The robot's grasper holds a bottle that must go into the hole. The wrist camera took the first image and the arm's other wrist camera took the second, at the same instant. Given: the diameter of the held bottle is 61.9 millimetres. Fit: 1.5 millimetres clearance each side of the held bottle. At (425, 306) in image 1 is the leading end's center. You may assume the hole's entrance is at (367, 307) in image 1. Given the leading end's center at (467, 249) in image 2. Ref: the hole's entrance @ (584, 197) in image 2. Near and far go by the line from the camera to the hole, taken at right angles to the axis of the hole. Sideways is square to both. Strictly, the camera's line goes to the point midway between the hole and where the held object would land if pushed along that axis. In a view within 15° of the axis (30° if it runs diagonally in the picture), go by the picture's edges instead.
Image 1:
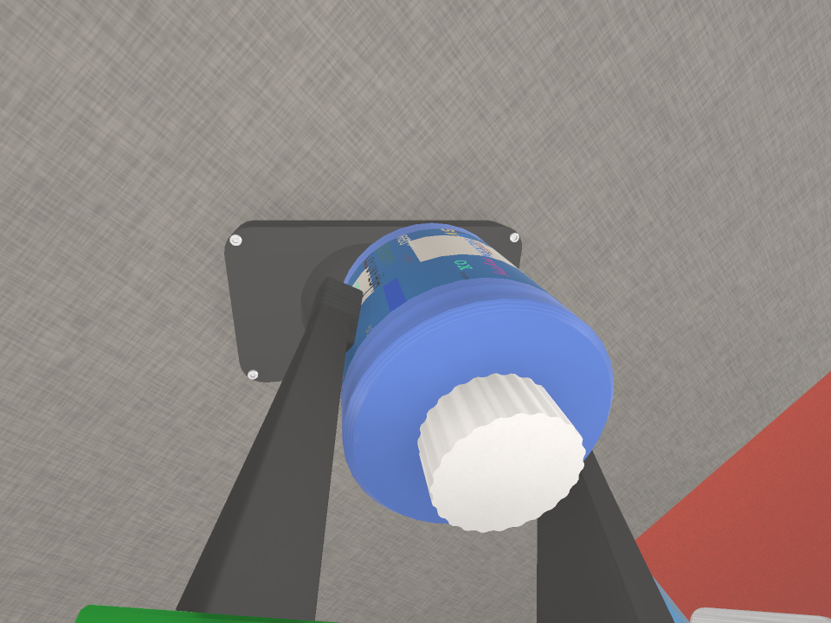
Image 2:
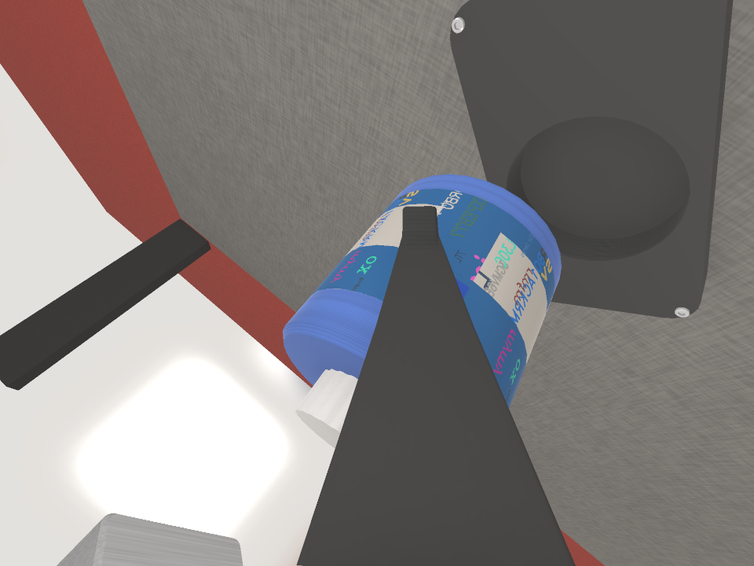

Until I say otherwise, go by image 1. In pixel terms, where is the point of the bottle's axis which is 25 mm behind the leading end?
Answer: (442, 341)
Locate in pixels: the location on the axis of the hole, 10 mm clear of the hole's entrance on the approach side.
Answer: (370, 315)
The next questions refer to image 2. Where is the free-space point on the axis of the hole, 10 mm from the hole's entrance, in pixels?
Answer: (576, 211)
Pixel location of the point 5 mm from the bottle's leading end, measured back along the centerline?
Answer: (461, 258)
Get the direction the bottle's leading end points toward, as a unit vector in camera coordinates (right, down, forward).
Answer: [0.53, -0.69, 0.50]
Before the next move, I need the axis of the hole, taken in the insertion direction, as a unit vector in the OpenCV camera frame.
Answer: [0.59, -0.64, 0.48]
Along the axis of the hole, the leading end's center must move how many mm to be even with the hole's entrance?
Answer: 54.2 mm
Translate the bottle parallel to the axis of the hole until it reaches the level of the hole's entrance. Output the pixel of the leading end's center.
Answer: (526, 173)
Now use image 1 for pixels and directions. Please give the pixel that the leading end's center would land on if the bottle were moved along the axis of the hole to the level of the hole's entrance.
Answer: (395, 266)
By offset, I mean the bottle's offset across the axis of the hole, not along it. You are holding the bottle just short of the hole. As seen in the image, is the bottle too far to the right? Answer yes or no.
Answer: Yes
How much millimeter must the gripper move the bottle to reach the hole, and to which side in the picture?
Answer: 21.4 mm to the left
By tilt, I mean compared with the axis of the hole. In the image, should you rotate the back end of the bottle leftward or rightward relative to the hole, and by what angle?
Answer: Rightward, 4.5°
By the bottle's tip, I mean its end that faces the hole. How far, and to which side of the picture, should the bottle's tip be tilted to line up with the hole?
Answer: 4.5° to the left
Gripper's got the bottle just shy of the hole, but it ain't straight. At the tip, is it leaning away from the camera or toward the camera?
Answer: Toward
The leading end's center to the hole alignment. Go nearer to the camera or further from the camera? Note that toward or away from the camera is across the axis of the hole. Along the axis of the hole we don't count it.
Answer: Further
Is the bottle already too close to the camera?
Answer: Yes
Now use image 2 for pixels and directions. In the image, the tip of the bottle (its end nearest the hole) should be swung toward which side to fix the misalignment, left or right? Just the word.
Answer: right
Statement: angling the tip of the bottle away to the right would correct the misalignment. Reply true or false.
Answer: true
